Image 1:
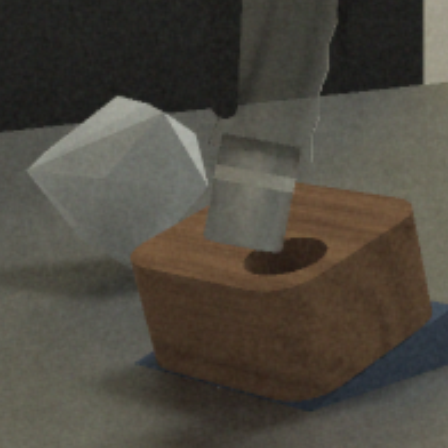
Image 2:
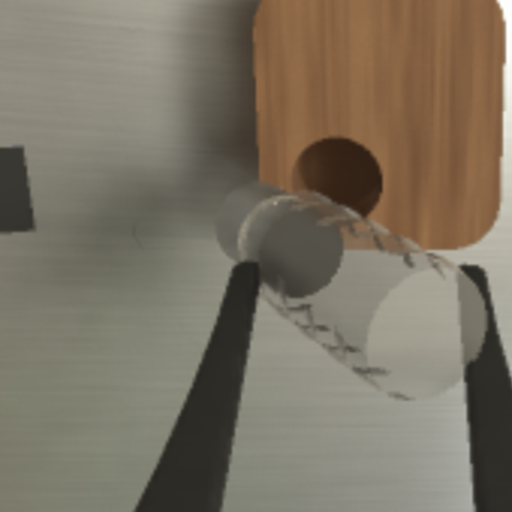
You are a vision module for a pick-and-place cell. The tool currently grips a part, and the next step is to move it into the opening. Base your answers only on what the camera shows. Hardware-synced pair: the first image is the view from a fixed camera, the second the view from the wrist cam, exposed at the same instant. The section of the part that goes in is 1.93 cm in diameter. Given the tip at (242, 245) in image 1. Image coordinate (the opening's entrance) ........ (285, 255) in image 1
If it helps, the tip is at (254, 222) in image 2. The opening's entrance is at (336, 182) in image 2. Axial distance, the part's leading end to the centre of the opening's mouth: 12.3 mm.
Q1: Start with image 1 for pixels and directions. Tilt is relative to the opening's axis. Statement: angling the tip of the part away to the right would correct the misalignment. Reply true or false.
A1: true
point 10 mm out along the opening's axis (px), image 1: (277, 220)
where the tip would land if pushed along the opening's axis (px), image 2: (260, 209)
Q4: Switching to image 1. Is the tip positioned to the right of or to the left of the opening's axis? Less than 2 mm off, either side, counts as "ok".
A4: left
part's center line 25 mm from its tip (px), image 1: (261, 143)
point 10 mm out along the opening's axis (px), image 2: (334, 192)
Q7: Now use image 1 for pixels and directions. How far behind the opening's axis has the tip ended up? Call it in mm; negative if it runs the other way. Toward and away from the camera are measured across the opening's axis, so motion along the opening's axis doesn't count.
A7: -16.8
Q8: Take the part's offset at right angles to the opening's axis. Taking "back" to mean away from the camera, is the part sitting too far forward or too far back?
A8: too far forward
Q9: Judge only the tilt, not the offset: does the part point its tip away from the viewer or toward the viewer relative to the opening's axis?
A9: toward
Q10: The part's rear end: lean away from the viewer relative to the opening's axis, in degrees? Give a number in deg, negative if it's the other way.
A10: 20
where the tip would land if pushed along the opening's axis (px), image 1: (253, 291)
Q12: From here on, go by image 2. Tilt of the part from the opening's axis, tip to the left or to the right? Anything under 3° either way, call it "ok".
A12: left
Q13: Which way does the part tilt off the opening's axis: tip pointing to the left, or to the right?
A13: left
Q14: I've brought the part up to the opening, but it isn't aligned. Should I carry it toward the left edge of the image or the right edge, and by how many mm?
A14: The right edge, 18.2 mm
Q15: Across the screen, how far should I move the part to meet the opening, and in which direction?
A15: 18.2 mm to the right
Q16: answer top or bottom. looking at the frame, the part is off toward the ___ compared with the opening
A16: bottom
